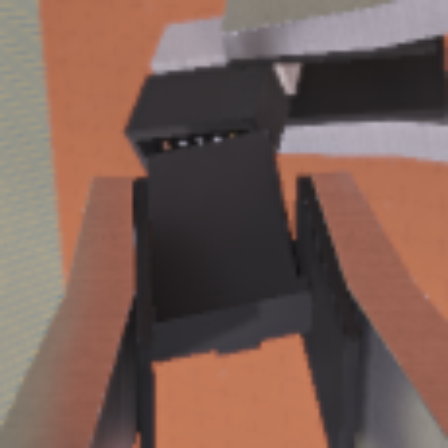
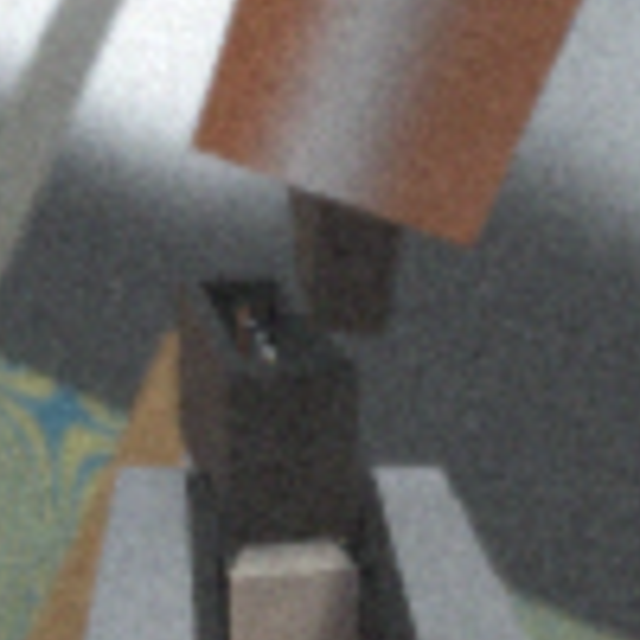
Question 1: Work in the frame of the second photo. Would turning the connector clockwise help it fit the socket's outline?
No.
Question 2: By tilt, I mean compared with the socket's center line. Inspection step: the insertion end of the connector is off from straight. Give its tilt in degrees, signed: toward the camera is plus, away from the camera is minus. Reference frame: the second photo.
-19°
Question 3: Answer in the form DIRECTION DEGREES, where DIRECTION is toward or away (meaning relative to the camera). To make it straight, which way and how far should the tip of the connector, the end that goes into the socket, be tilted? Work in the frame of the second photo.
toward 19
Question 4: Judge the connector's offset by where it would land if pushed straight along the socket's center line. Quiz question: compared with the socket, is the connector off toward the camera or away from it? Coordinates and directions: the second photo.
Toward it
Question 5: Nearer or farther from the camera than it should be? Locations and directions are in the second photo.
nearer
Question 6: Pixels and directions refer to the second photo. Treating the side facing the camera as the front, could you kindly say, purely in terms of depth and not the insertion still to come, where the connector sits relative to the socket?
In front of it
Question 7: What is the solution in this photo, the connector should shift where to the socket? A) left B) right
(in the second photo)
A
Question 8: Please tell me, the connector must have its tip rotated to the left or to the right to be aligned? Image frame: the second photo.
To the right.
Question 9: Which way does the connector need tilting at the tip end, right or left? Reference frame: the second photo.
Right
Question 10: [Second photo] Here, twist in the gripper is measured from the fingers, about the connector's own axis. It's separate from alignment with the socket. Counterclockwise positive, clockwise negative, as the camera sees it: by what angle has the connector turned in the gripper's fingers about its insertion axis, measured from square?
14°
